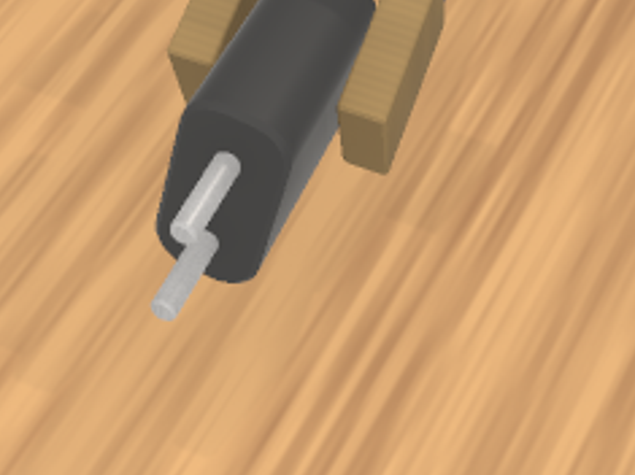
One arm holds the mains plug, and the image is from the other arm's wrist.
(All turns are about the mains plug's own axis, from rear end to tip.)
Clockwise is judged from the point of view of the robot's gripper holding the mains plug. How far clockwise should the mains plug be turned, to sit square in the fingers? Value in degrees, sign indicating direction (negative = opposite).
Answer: 8
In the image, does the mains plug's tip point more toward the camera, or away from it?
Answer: toward
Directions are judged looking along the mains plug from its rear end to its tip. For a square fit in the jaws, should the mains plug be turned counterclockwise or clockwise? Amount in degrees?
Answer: 8 degrees clockwise
